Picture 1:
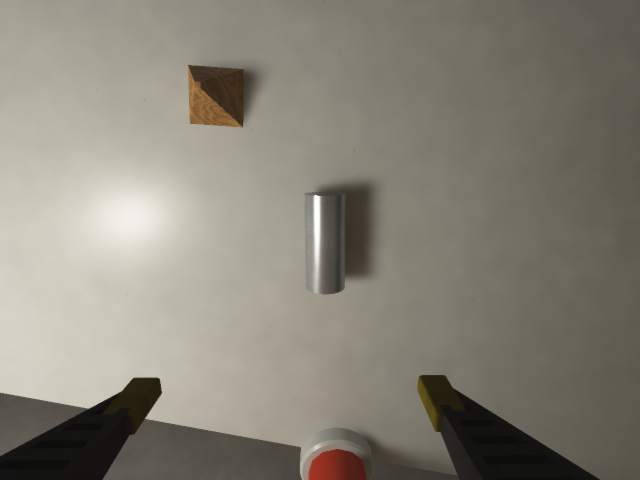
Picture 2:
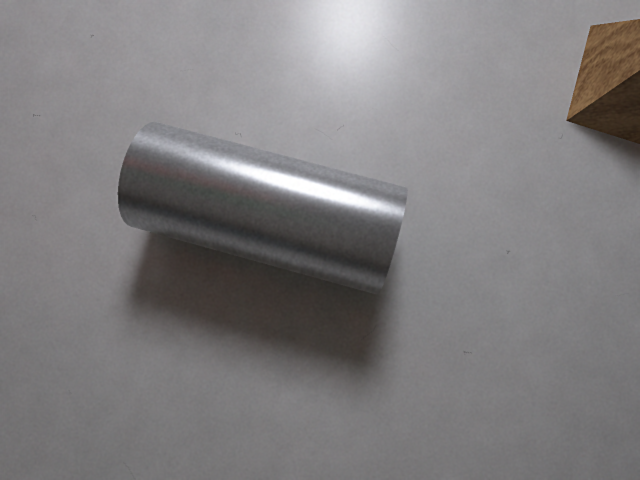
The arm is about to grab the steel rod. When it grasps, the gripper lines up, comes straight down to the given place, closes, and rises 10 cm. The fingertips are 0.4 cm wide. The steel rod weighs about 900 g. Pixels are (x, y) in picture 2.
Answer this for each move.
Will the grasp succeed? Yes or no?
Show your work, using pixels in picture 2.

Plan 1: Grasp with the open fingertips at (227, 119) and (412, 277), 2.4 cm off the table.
Way in: clear.
The fingers overlap it by 1.6 cm from their tips.
They meet a corner or a slope.
That's too steep for friction to hold.
Answer: No
